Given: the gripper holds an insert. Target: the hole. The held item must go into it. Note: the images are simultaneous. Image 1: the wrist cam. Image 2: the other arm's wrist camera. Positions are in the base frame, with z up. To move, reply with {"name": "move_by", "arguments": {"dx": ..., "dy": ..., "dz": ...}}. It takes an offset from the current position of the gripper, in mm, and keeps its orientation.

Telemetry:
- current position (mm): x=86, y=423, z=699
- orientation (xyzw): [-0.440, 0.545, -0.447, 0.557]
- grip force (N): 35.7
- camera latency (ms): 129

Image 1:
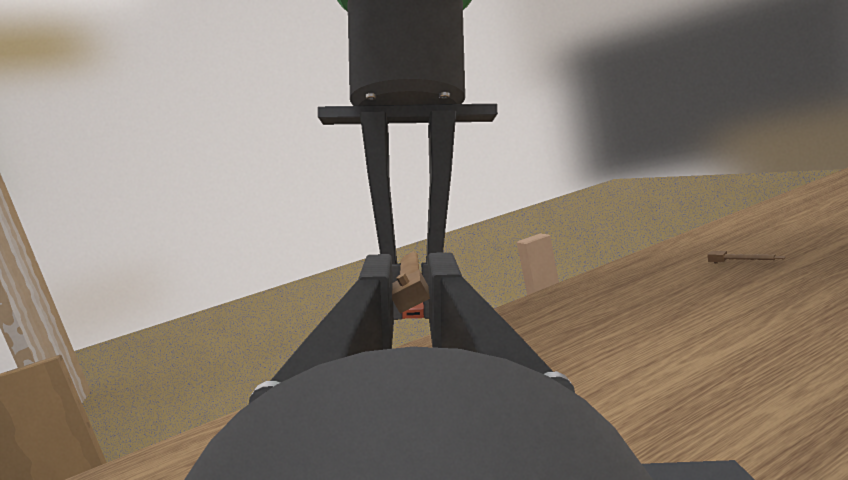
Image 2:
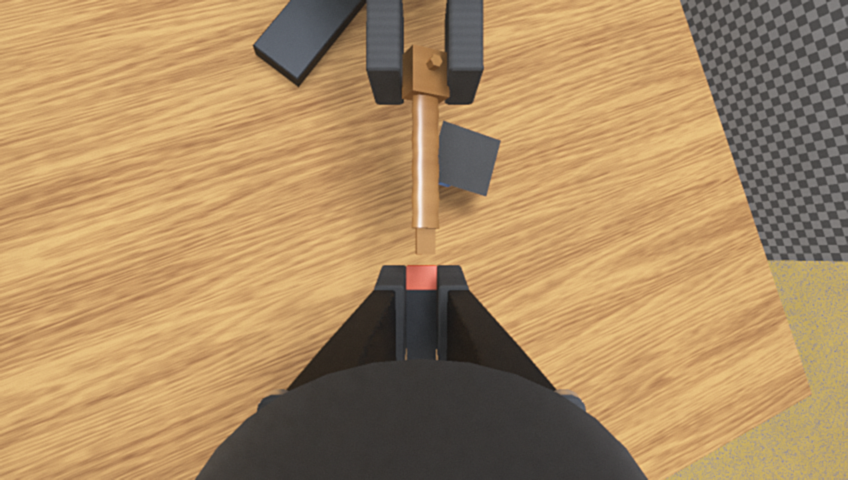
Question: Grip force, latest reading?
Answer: 35.7 N
